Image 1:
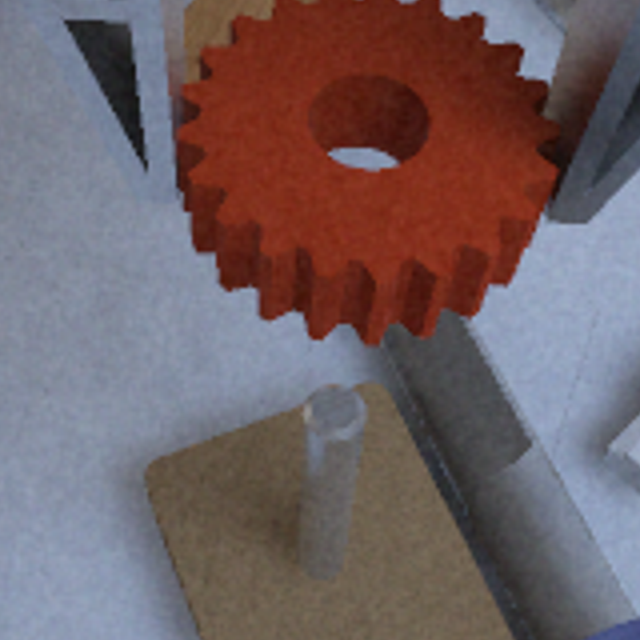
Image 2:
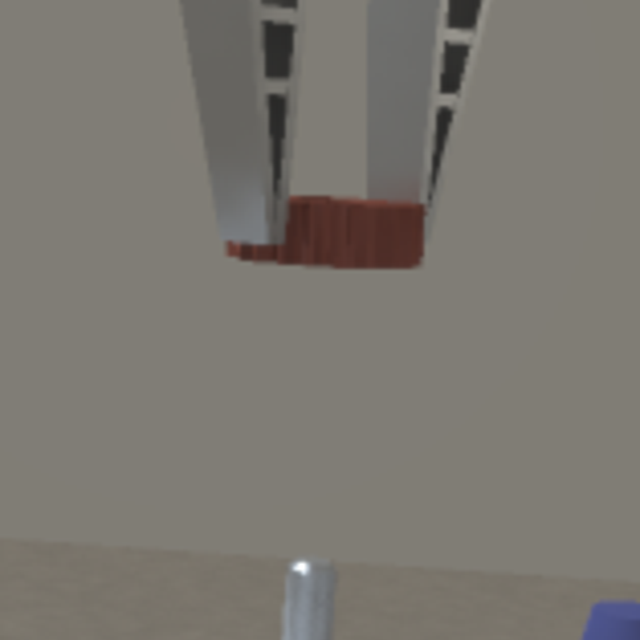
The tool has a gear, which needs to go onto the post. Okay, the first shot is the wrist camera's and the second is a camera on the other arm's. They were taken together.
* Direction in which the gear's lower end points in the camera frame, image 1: [-0.02, 0.49, 0.87]
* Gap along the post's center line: 47 mm
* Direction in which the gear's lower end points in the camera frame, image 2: [-0.05, 1.00, -0.01]

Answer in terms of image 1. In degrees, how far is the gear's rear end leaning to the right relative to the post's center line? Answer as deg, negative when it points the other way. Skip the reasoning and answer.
2
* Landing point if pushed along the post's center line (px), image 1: (335, 419)

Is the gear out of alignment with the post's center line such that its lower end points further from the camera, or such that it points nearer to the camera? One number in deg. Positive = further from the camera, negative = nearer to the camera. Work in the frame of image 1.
-1
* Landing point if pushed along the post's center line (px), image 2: (304, 558)
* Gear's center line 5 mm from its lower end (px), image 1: (363, 156)

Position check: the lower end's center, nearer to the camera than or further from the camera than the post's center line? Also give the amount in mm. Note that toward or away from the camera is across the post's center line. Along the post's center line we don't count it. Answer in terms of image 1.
2 mm nearer
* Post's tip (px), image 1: (335, 408)
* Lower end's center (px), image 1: (358, 191)
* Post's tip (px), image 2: (312, 560)
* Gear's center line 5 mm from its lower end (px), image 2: (325, 229)
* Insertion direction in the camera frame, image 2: [-0.07, 1.00, -0.03]
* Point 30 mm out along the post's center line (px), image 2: (324, 370)
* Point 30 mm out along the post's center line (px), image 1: (347, 279)
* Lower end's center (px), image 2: (324, 260)
